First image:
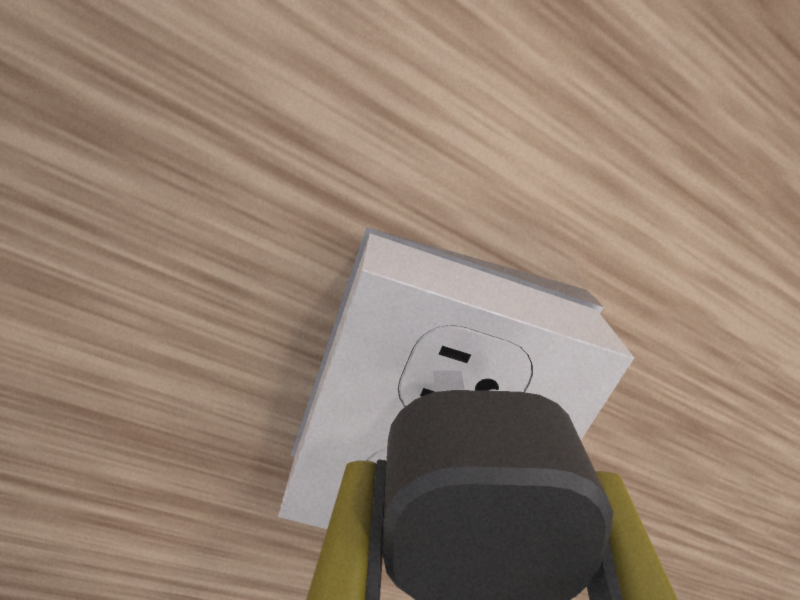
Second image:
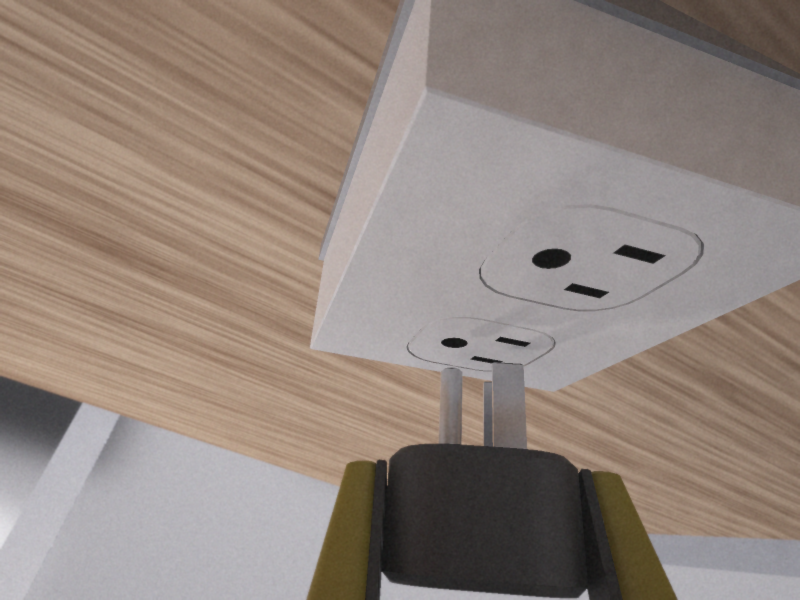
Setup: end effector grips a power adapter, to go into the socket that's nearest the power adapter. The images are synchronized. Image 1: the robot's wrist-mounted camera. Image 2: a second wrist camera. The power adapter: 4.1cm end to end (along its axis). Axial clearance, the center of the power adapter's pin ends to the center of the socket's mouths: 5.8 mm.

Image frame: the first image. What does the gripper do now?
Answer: Turn the power adapter 18.0° clockwise, as seen from its back end. Then slide it straight in.
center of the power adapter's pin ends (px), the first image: (467, 396)
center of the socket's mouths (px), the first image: (464, 381)
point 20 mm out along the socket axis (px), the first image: (475, 437)
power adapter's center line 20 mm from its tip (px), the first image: (478, 456)
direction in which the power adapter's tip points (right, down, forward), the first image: [0.01, -0.43, 0.90]
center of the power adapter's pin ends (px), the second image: (478, 372)
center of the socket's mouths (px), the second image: (478, 347)
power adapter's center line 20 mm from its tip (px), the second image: (478, 466)
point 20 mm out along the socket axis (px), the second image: (478, 437)
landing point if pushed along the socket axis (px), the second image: (478, 347)
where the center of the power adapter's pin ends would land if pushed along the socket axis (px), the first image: (464, 381)
